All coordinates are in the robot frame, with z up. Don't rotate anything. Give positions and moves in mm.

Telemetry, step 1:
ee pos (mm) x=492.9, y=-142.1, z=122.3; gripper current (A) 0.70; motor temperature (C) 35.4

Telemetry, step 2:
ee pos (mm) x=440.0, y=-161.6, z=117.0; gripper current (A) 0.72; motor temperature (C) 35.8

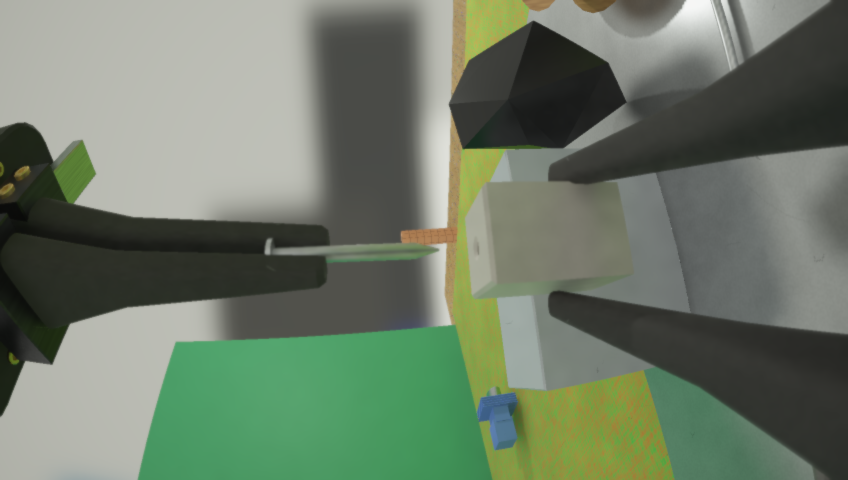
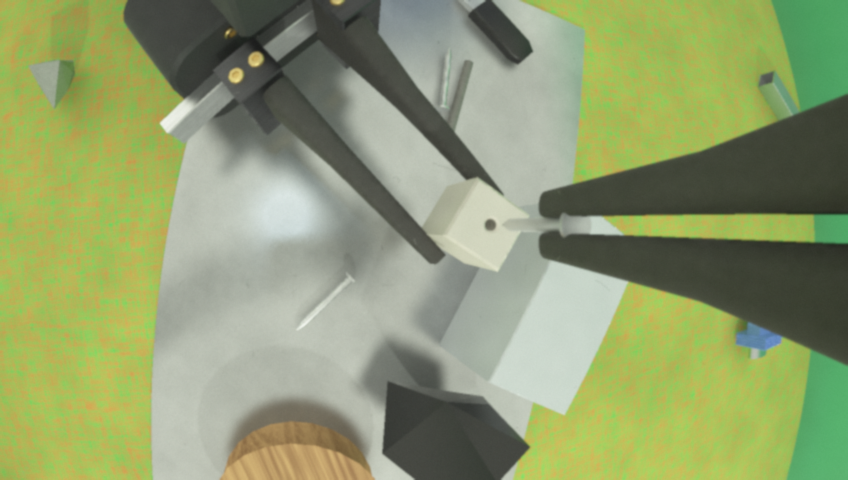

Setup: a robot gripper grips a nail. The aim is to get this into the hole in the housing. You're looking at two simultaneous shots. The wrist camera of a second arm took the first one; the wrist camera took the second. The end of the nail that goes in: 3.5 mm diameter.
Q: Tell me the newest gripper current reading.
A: 0.72 A

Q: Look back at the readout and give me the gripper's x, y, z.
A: x=440.0, y=-161.6, z=117.0
